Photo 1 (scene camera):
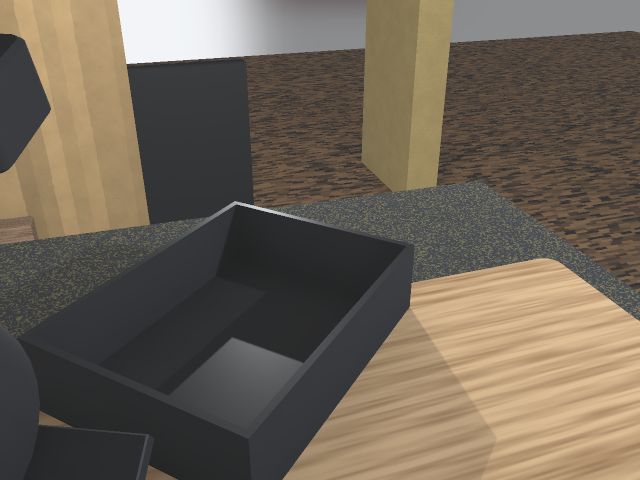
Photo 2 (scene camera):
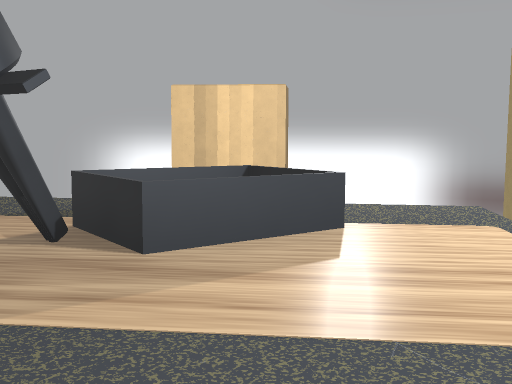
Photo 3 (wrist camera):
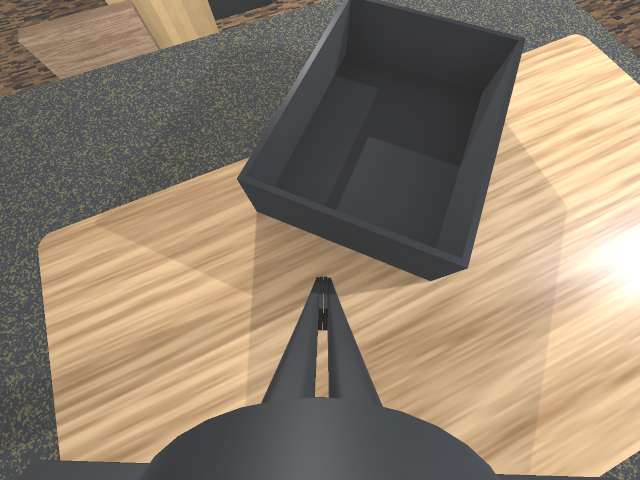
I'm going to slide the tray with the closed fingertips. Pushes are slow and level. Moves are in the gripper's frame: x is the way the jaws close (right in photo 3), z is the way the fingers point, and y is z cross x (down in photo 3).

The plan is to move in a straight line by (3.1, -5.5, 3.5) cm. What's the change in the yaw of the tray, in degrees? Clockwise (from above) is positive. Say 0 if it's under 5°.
0
